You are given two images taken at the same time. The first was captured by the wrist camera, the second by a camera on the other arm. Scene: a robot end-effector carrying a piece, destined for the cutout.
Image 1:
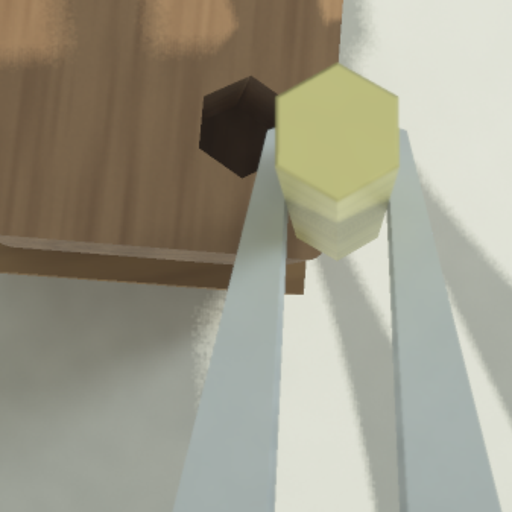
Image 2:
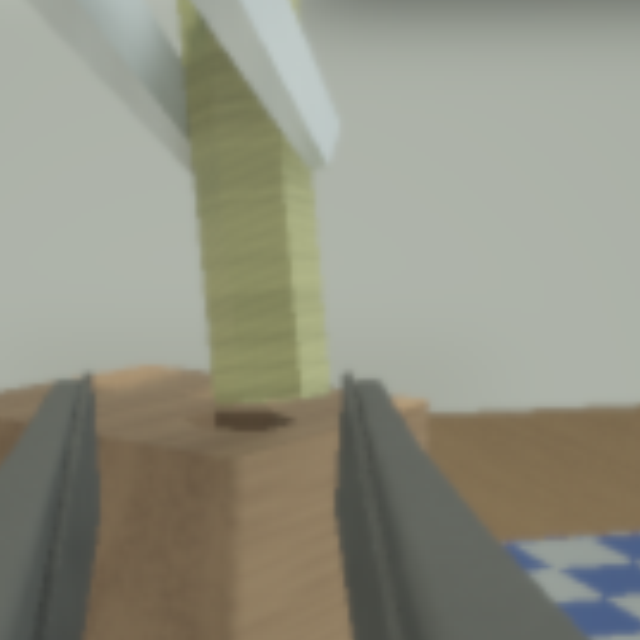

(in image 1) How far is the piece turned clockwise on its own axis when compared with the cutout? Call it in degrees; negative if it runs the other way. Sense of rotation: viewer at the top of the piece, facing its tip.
-4

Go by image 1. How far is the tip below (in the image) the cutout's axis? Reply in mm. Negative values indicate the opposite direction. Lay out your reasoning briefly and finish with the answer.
Tip at (337, 214), cutout at (246, 126)
Gap along the axis ≈ 6.8 mm
Pushed straight in, it lands at (330, 217)
Its miss has a component of 89.1 px down in the image
Scale that way ≈ 5.96 px/mm
Offset = 89.1 / 5.96 = 14.9 mm
Final answer: 14.9

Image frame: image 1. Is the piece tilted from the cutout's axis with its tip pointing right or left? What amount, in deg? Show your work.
Tip at (337, 214)
50 mm back along its center line: (337, 159)
If it were straight, that would be at (405, 186)
The difference has a component of 66.5 px left
At about 8.21 px/mm, that's 66.5 / 8.21 = 8.1 mm
Its top leans asin(8.1 / 50) = 9° that way, so its tip points right
Final answer: 9° right

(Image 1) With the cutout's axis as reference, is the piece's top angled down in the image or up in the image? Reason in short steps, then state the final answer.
Tip at (337, 214)
50 mm back along its center line: (337, 159)
If it were straight, that would be at (405, 186)
The difference has a component of 26.7 px up in the image
At about 8.34 px/mm, that's 26.7 / 8.34 = 3.2 mm
Its top leans asin(3.2 / 50) = 4° that way, so its tip points down in the image
Final answer: Up

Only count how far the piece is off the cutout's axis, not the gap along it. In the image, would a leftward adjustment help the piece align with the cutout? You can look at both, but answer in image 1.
Yes

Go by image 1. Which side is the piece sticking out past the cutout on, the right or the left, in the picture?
right
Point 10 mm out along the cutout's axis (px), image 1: (251, 117)
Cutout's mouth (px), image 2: (238, 419)
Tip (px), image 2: (272, 399)
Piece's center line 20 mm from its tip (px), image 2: (258, 243)
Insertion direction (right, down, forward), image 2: [-0.01, 0.97, 0.24]
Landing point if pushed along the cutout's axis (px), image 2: (271, 450)

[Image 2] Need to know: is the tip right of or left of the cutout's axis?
Right

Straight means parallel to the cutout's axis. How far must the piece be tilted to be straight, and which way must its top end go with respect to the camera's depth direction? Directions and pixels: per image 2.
8 degrees, top end toward the camera

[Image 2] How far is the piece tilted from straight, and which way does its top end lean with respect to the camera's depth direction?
8 degrees, top end away from the camera
